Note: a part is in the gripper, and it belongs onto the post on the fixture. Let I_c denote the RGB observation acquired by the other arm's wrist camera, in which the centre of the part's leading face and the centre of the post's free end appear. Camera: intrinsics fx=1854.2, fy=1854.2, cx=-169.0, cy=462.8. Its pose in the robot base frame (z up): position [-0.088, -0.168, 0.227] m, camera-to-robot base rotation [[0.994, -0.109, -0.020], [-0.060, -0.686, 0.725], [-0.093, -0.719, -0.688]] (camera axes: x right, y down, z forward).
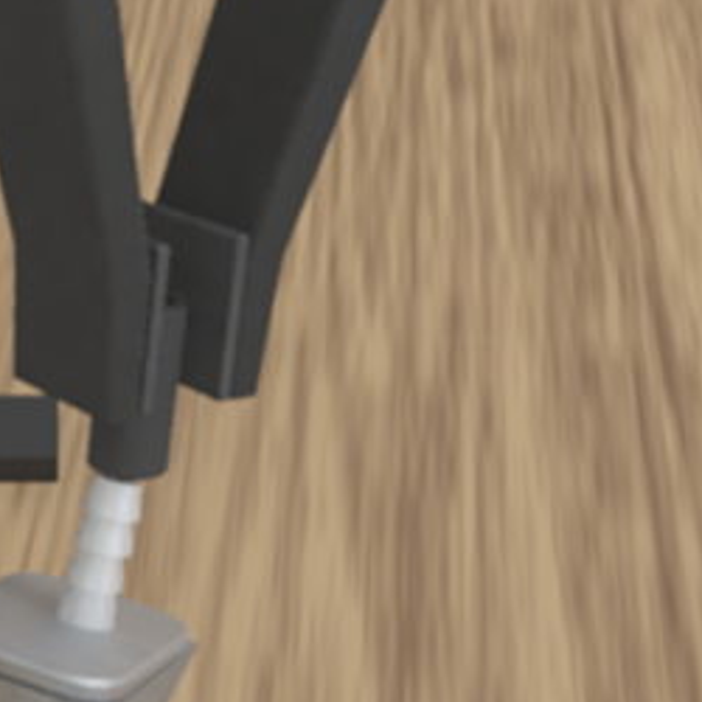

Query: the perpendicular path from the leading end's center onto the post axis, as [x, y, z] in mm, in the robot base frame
[-0.5, 1.4, -0.6]
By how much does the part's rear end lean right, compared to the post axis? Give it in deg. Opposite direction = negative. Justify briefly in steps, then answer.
Leading end at [126, 465]
10 mm back along its center line: [133, 401]
If it were straight, that would be at [142, 400]
The difference has a component of 8.5 px left
At about 6.95 px/mm, that's 8.5 / 6.95 = 1.2 mm
Its rear end leans asin(1.2 / 10) = 7° that way, so its leading end points right
So: -7
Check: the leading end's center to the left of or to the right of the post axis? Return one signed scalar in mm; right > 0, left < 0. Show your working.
Leading end at [126, 465], post at [118, 477]
Gap along the axis ≈ 2.4 mm
Pushed straight on, it lands at [123, 481]
Its miss has a component of 5.6 px right
Scale that way ≈ 6.84 px/mm
Offset = 5.6 / 6.84 = 0.8 mm
So: 0.8
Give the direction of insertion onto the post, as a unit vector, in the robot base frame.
[-0.30, -0.47, -0.83]
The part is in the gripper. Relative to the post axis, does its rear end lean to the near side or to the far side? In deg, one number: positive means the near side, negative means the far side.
10
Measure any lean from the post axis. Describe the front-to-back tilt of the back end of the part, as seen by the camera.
Leaning toward the camera
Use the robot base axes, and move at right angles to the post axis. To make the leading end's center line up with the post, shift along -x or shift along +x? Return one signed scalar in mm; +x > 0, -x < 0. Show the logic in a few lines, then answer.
Move right ≈ -0.8 mm, along [0.93, -0.33, -0.15]
Move to the far side ≈ 1.4 mm, along [0.20, 0.82, -0.54]
x: -0.8 × 0.93 + 1.4 × 0.2 = -0.5 mm
So: -0.5
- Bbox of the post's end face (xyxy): [94, 470, 141, 485]
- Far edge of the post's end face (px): [119, 473]
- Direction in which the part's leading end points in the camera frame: [-0.04, 0.93, 0.37]
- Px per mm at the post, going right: 6.8
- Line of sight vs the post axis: 78°
